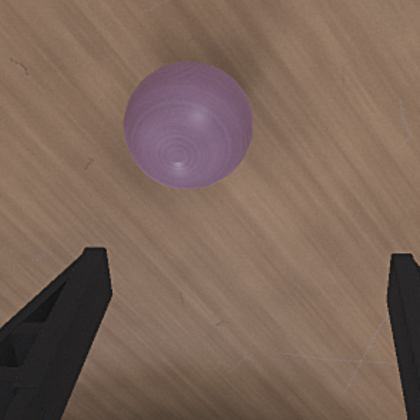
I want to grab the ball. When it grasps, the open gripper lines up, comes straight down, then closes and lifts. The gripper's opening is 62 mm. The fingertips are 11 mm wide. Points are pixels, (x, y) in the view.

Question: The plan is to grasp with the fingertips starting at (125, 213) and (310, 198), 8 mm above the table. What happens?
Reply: The fingers miss it, and close on air.
